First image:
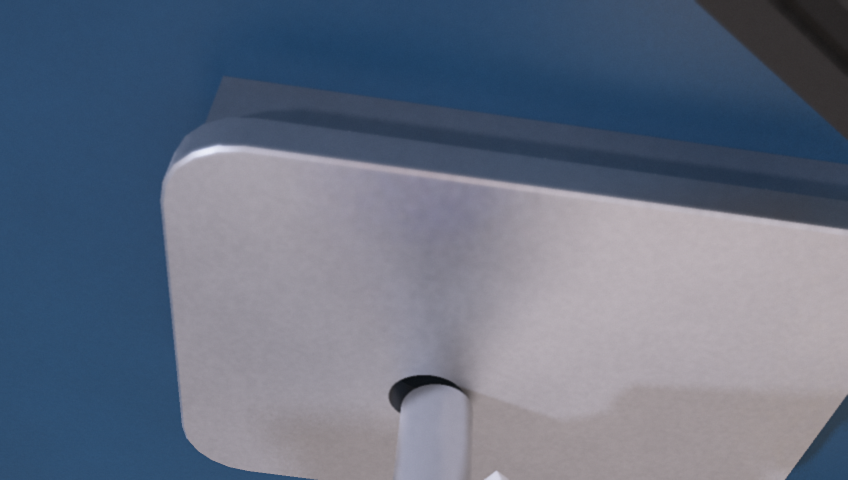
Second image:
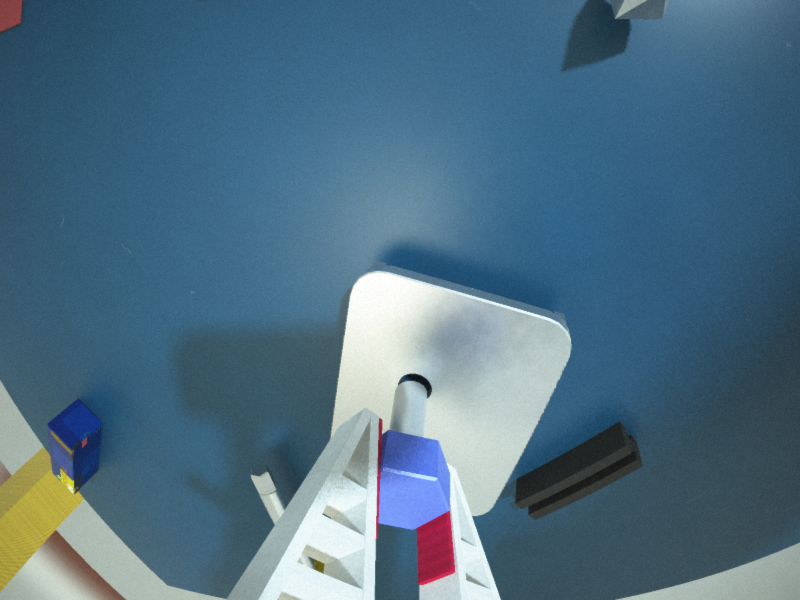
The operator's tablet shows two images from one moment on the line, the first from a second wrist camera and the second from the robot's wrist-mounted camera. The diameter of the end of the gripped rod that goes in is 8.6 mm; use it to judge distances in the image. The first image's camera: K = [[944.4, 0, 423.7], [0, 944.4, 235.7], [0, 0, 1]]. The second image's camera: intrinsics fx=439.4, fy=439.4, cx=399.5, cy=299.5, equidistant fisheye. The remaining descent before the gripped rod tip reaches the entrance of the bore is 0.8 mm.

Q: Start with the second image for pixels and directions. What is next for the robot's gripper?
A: Tilt the gripped rod's tail end 9 deg to the left, pivoting on its tip. Move the gripped rod 1.4 mm nearer to the camera. Then slide it straight in.
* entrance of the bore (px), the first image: (426, 398)
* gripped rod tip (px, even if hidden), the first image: (437, 408)
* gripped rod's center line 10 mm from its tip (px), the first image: (432, 473)
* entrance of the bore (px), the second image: (414, 387)
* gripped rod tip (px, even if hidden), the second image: (411, 392)
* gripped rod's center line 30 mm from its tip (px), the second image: (402, 477)
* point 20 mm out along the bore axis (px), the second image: (395, 437)
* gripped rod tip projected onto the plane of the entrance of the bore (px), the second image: (411, 391)
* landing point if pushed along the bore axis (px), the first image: (437, 403)

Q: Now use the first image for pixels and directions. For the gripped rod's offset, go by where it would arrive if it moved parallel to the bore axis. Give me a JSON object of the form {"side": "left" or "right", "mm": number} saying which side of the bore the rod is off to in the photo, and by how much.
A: {"side": "right", "mm": 1.3}
